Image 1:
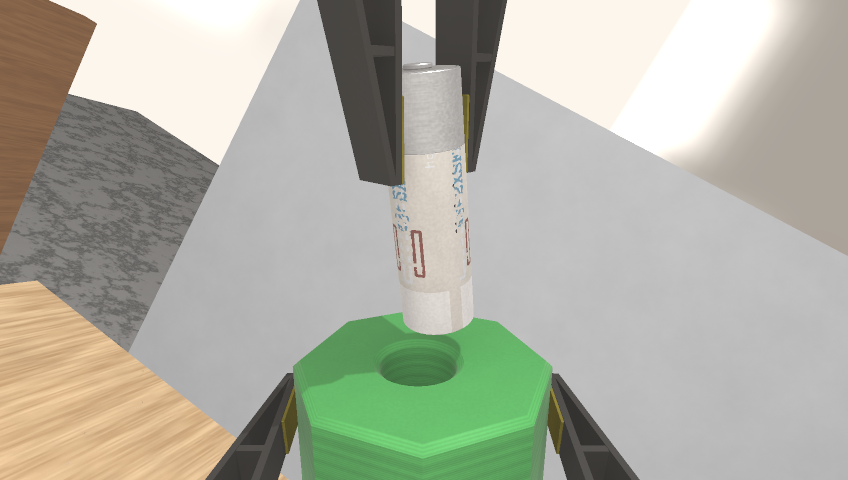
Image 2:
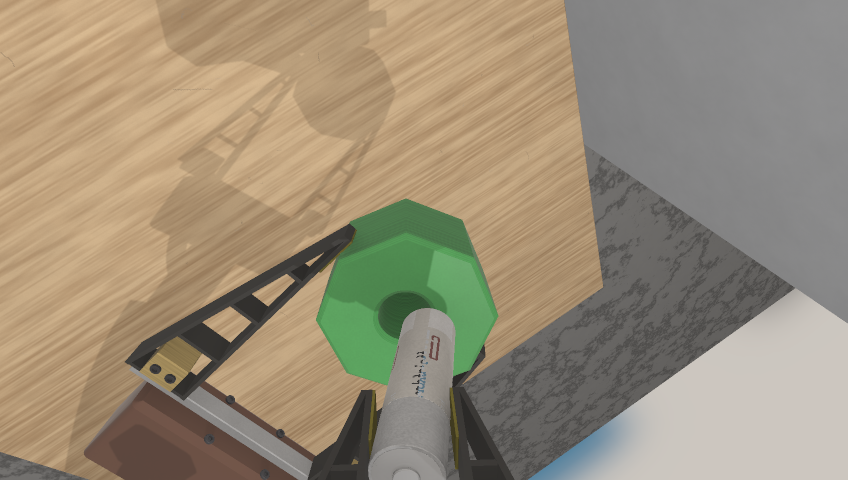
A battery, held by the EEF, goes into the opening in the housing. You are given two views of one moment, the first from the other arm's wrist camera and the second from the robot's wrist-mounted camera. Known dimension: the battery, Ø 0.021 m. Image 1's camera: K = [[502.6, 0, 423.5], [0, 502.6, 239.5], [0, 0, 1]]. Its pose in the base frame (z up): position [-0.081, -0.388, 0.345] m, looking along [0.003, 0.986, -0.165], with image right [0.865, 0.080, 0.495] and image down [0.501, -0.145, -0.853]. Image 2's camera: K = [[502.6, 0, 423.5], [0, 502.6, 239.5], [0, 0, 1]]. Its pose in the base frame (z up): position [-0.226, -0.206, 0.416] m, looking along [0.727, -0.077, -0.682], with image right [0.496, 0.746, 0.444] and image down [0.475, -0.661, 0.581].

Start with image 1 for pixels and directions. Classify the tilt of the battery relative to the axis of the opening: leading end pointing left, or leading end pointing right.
Right
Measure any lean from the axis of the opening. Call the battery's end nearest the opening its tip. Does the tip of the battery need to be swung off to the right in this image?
No.
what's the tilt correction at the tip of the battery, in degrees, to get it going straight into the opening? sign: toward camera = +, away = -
+5°
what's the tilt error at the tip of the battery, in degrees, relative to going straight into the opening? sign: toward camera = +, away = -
-5°
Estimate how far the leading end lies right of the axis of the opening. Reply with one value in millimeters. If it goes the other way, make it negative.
+6
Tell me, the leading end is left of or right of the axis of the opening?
Right
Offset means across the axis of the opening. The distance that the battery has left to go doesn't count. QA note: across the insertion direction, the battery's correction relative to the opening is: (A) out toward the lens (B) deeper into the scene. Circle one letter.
A
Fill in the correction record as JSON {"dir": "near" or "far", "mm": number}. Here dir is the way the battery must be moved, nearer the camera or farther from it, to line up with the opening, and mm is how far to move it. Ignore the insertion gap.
{"dir": "near", "mm": 7}
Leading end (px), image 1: (438, 316)
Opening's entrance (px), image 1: (418, 360)
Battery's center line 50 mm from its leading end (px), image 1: (424, 149)
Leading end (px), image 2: (428, 331)
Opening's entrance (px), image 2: (405, 318)
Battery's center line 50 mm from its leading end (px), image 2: (414, 422)
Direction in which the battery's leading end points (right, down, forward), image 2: [0.09, -0.38, 0.92]
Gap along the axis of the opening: 11 mm
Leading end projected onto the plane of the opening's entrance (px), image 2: (427, 316)
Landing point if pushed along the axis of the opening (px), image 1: (438, 348)
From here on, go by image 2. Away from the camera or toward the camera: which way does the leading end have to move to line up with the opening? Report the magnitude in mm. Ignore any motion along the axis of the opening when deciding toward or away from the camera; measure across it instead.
0 mm
